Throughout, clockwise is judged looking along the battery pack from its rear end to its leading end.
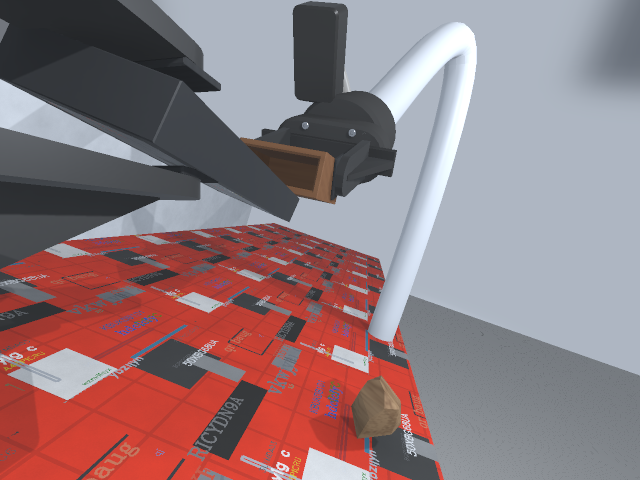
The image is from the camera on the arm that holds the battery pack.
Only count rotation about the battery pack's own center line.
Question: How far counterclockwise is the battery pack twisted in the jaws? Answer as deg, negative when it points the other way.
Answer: -21
